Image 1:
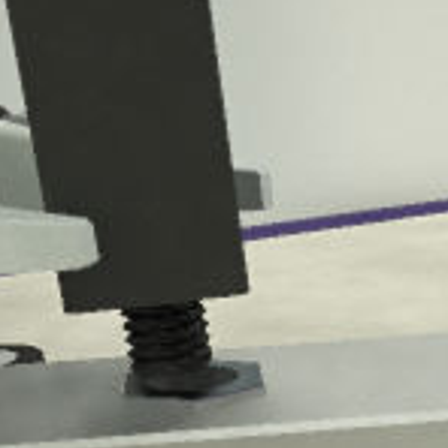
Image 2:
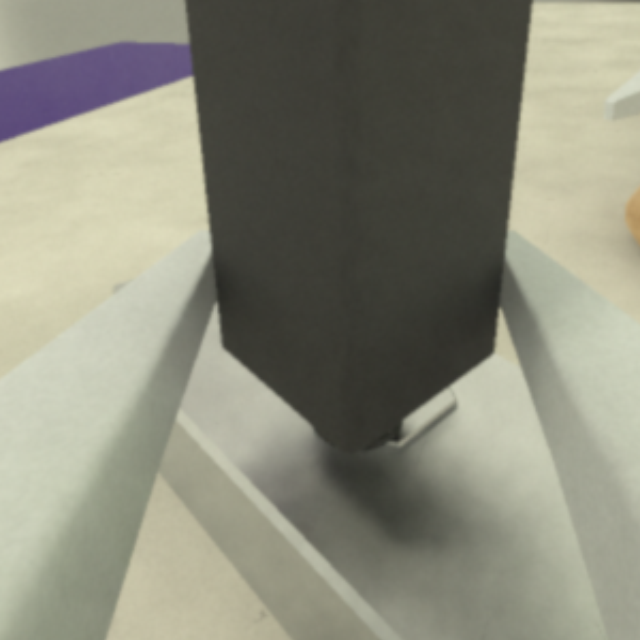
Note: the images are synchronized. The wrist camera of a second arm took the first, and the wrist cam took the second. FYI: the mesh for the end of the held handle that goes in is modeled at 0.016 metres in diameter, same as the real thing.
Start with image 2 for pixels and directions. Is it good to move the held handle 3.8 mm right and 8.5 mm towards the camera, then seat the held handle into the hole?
No. That move goes the wrong way. Tilt the held handle's upper end 3 deg left, pivoting on its tip. Shift the held handle 3.8 mm right and 8.5 mm away from the camera. Then push it straight in.
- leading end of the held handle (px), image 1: (172, 364)
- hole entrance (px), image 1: (193, 378)
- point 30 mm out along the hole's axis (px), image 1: (174, 209)
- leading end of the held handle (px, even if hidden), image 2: (357, 417)
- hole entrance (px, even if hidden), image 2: (376, 385)
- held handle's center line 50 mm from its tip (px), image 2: (357, 136)
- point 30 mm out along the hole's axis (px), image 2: (370, 239)
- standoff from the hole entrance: 0.5 mm
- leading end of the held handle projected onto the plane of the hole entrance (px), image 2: (357, 420)
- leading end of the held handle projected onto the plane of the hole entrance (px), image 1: (172, 367)
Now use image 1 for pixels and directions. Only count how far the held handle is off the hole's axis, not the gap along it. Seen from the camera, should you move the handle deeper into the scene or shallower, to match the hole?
Shallower
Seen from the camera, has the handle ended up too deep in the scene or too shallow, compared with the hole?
Too deep
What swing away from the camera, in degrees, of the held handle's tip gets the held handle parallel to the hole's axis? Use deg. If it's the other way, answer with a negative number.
-1
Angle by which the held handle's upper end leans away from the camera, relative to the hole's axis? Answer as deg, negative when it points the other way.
-1
